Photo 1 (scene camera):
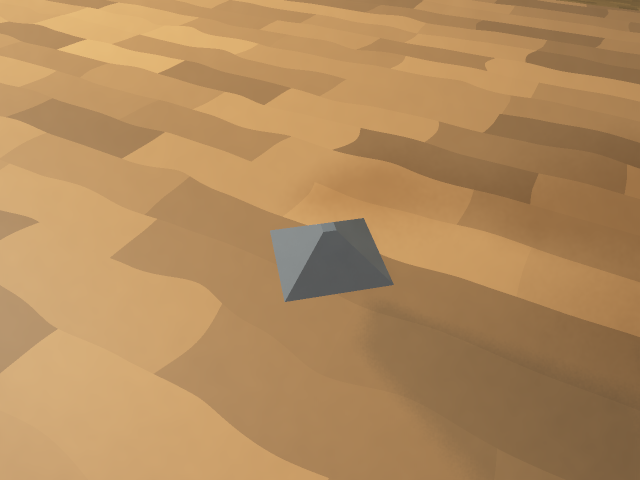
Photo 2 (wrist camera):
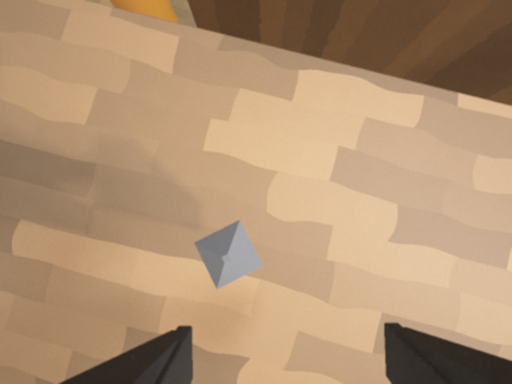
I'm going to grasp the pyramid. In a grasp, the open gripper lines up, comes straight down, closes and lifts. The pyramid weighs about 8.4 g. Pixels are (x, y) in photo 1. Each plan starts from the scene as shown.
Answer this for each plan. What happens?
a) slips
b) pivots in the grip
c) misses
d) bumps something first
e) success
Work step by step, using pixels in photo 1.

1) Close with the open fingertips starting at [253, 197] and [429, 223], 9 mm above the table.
Way in: clear.
The fingers overlap it by 2 mm from their tips.
They meet a corner or a slope.
That's too steep for friction to hold.
Answer: a

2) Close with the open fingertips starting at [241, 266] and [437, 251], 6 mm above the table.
Way in: clear.
The fingers overlap it by 9 mm from their tips.
They meet a corner or a slope.
That's too steep for friction to hold.
Answer: a
